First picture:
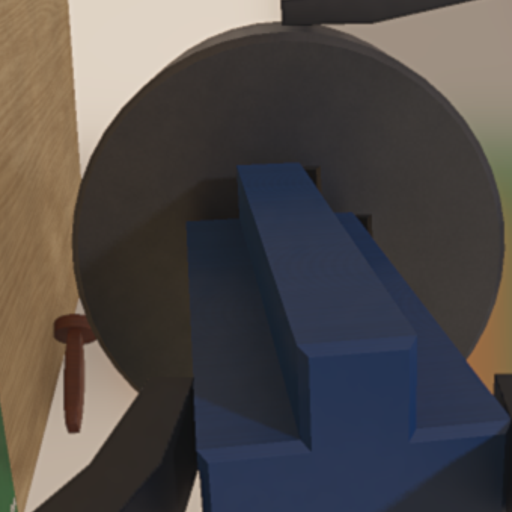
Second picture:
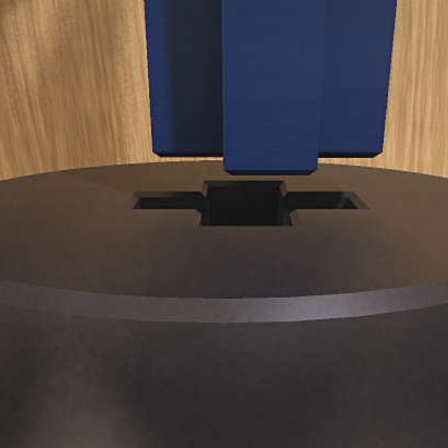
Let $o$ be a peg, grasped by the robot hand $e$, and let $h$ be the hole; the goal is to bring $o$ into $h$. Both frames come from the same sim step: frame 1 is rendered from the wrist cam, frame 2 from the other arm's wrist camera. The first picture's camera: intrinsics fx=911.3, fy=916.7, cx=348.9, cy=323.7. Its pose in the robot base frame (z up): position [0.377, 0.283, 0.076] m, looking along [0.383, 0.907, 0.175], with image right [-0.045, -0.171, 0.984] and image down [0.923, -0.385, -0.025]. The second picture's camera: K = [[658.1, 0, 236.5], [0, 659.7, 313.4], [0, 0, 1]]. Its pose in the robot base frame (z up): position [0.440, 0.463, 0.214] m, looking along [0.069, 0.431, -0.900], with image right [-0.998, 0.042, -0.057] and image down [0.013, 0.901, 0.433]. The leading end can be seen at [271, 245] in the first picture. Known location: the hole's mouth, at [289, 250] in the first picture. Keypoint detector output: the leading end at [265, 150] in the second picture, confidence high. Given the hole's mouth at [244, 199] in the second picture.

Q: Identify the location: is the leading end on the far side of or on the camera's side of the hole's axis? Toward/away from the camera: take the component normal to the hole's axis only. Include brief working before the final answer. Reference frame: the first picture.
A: The first picture: leading end at [271, 245], hole at [289, 250]
The second picture: leading end at [265, 150], hole at [244, 199]
Let g be the gap along the axis, d the offset away from the first picture's camera, and s the offset to the right in the first picture
s ≈ -4.3 mm
In the first picture it looks -1.6 mm out along the axis: 0.28 g + 0.96 d + 0.03 s = -1.6
In the second picture it looks 8.6 mm out along the axis: 0.98 g - 0.19 s = 8.6
Solving: g = 7.9 mm, d = -3.8 mm
=> camera's side
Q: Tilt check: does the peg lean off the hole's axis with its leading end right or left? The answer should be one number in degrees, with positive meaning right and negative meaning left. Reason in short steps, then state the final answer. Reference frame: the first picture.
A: Leading end at [271, 245]
50 mm back along its center line: [297, 317]
If it were straight, that would be at [273, 319]
The difference has a component of 24.6 px right
At about 5.43 px/mm, that's 24.6 / 5.43 = 4.5 mm
Its tail end leans asin(4.5 / 50) = 5° that way, so its leading end points left
=> -5
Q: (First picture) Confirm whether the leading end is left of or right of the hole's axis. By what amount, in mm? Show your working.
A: Leading end at [271, 245], hole at [289, 250]
Gap along the axis ≈ 7.9 mm
Pushed straight in, it lands at [271, 236]
Its miss has a component of 17.6 px left
Scale that way ≈ 4.1 px/mm
Offset = 17.6 / 4.1 = 4.3 mm
=> left, 4.3 mm
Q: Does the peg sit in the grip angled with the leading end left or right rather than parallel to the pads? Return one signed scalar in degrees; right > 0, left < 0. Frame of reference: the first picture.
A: -10
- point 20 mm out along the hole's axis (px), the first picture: [291, 275]
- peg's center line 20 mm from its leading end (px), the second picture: [268, 27]
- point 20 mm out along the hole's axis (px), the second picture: [245, 78]
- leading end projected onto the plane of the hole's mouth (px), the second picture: [265, 195]
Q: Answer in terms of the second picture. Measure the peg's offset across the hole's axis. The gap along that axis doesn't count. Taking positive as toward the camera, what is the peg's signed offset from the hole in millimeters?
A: -4.4 mm
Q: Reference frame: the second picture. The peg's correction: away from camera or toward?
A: Toward the camera.
